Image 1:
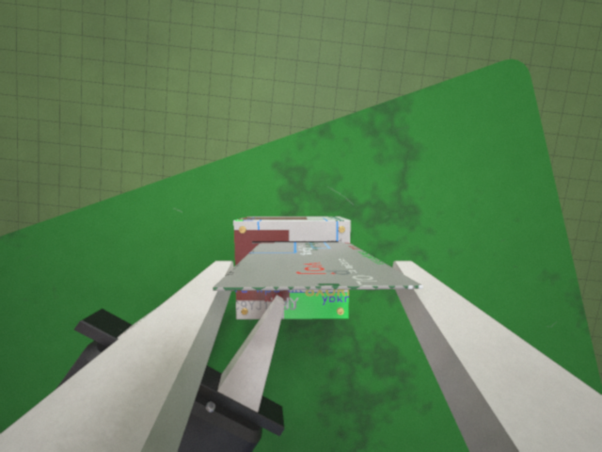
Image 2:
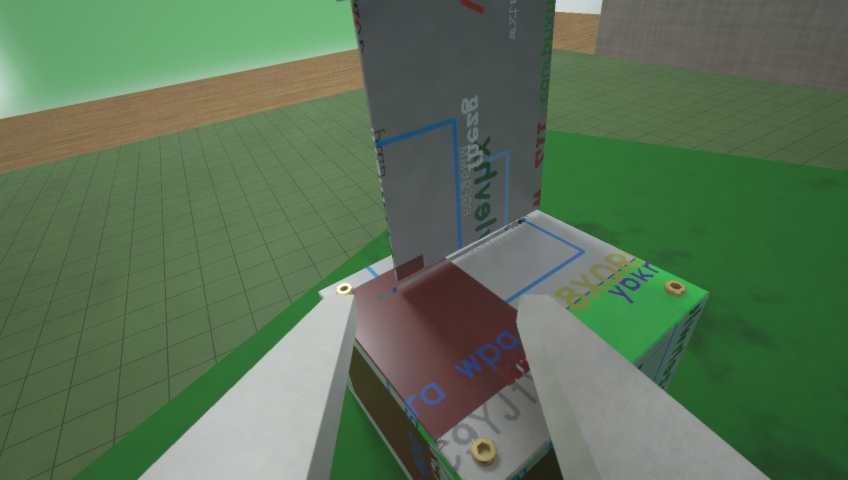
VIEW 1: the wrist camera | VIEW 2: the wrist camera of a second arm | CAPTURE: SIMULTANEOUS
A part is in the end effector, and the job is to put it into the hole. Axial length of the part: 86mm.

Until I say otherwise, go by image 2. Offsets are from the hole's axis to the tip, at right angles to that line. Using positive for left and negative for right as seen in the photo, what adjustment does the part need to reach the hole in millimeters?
+4.5 mm
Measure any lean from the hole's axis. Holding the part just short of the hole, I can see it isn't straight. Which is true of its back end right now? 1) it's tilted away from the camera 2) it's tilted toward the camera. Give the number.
1
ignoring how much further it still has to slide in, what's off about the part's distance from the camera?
it's too far
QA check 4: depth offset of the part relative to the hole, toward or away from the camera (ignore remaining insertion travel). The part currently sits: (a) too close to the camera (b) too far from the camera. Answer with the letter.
b
